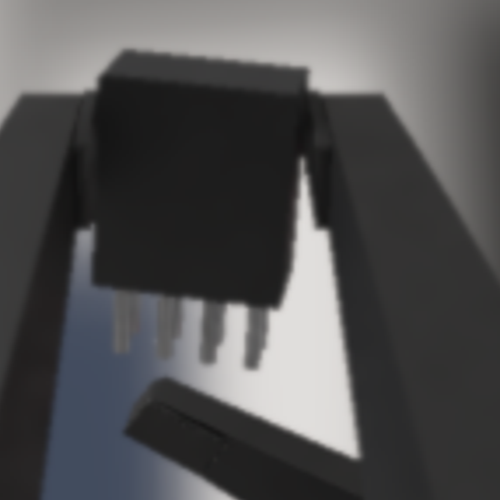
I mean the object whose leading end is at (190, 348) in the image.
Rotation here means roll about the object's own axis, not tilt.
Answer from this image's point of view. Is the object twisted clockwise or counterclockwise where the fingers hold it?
Clockwise
